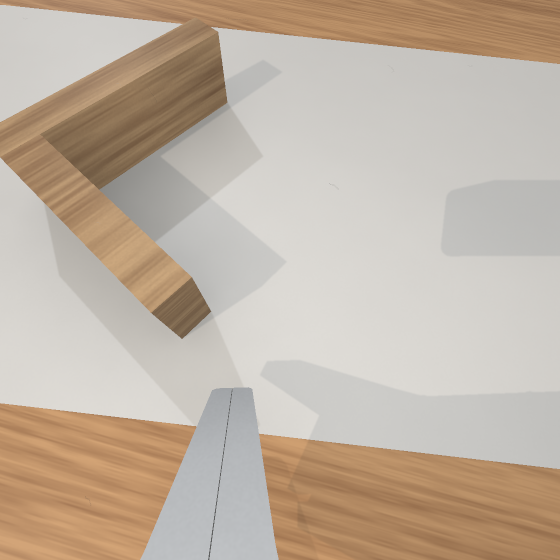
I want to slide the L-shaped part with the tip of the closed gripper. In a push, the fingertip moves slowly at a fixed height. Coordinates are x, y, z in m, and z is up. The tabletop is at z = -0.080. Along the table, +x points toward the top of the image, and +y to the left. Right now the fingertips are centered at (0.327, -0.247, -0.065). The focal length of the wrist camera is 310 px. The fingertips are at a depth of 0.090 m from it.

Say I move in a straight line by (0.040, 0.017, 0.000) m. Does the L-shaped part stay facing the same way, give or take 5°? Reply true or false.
true

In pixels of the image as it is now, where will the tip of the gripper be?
(190, 265)
